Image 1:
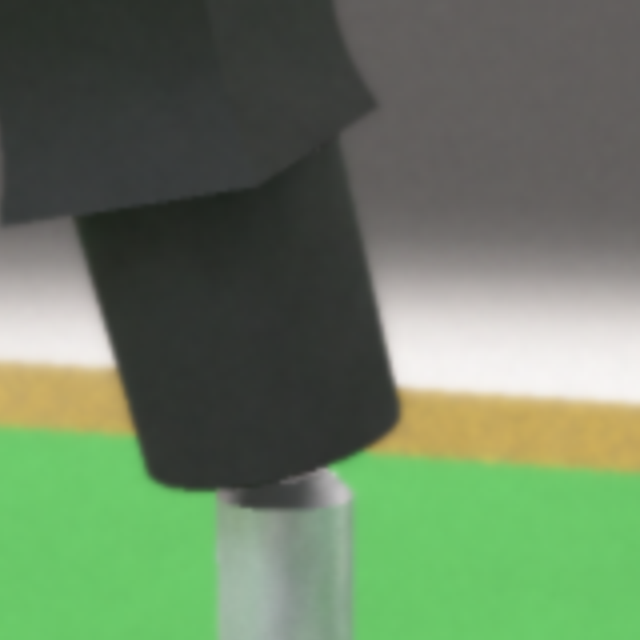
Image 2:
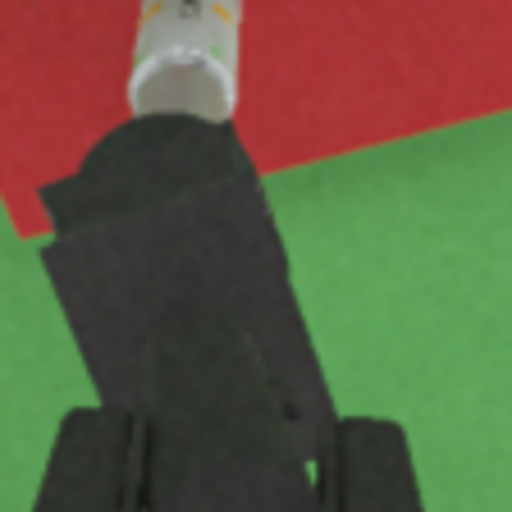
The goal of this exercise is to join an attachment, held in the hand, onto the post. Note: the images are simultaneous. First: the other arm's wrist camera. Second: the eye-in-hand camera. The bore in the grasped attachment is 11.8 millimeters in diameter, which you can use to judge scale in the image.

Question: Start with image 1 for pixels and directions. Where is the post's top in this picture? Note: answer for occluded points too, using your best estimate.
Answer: (284, 471)

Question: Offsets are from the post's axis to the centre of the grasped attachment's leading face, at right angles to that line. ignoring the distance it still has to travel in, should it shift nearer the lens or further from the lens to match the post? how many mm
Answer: further from the lens, 1.5 mm

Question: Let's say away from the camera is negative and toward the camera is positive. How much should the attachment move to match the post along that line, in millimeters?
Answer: -1.5 mm

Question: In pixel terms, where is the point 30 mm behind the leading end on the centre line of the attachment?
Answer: (174, 54)

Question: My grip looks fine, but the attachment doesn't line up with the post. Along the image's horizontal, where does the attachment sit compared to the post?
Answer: To the left of it.

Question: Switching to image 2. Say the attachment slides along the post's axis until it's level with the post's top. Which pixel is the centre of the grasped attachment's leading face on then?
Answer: (167, 190)

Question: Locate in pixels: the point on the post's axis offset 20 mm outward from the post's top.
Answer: (160, 310)

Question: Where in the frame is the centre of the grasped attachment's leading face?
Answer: (166, 202)

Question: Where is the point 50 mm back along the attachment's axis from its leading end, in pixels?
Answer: (212, 416)

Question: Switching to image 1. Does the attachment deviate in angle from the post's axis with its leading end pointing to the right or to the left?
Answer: Right

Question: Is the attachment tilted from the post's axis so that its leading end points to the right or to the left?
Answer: Right

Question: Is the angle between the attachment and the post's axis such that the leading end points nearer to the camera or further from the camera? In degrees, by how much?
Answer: Further, 4°

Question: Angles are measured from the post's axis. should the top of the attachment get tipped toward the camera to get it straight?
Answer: no

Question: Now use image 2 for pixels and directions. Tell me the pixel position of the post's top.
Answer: (171, 202)

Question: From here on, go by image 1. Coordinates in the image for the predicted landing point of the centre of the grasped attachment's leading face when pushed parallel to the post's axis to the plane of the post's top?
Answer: (276, 475)

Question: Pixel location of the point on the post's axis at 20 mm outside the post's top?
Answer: (282, 215)

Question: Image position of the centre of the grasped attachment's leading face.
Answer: (275, 443)

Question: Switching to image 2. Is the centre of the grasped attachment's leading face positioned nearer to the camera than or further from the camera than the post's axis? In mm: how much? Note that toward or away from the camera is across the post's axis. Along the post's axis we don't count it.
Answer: Nearer, 1.5 mm
